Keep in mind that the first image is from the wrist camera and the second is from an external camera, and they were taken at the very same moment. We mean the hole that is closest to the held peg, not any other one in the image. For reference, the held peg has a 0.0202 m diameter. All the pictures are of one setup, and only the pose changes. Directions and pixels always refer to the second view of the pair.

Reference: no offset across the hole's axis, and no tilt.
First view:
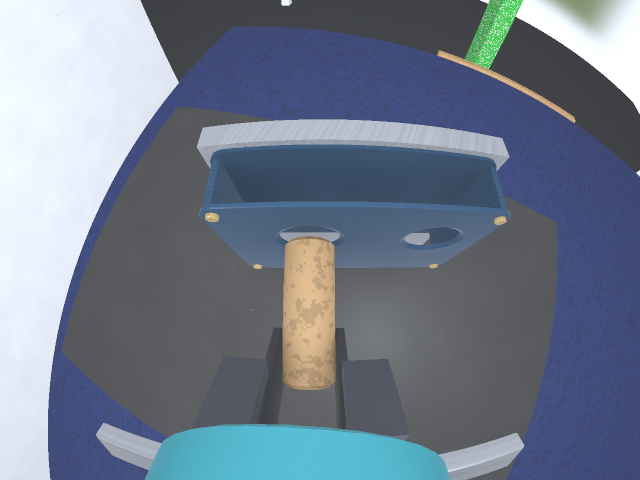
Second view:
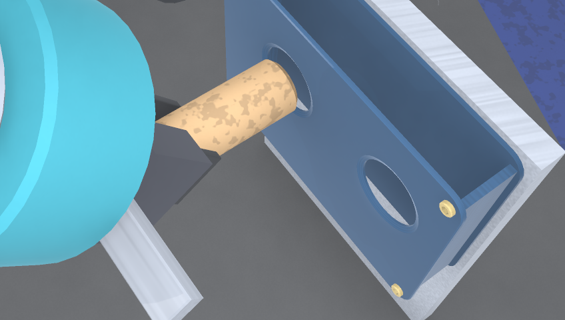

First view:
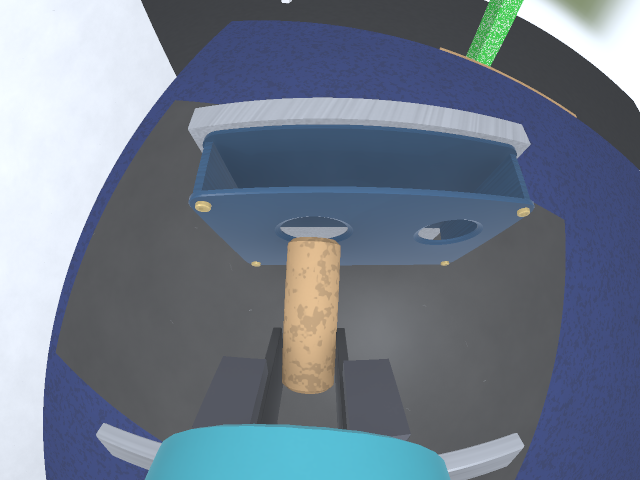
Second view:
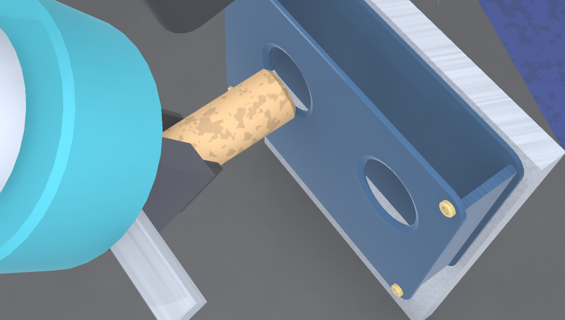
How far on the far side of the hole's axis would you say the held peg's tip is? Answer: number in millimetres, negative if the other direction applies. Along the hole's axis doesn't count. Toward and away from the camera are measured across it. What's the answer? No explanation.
4.1
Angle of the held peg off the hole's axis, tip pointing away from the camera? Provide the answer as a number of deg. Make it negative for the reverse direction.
-9.9
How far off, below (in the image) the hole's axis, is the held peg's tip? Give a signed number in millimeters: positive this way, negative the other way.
2.2
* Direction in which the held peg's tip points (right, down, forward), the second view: [0.83, -0.54, 0.15]

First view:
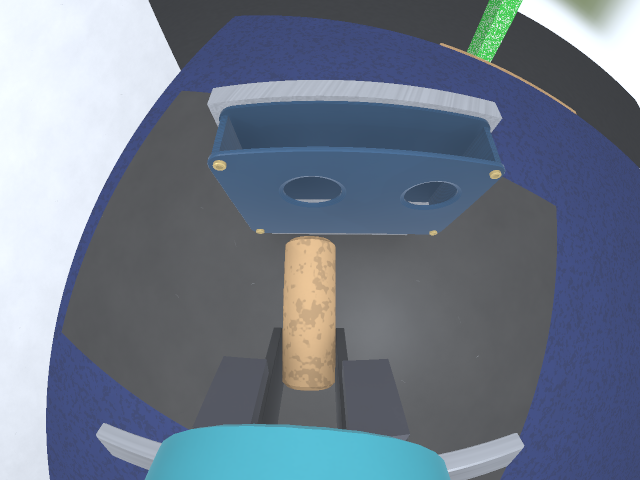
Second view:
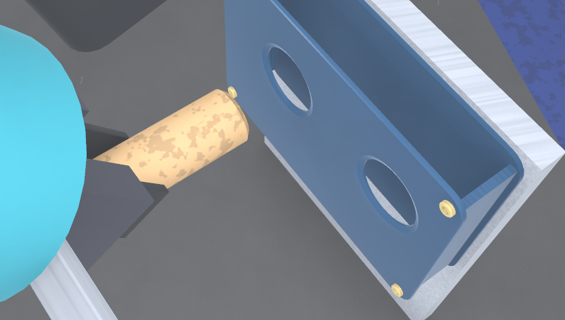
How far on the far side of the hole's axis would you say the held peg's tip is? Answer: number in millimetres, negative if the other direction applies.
2.1
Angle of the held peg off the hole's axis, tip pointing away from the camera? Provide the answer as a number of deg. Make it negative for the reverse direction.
0.0
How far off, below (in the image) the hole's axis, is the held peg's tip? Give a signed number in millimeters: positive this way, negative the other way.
0.5
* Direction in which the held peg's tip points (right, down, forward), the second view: [0.80, -0.50, 0.32]
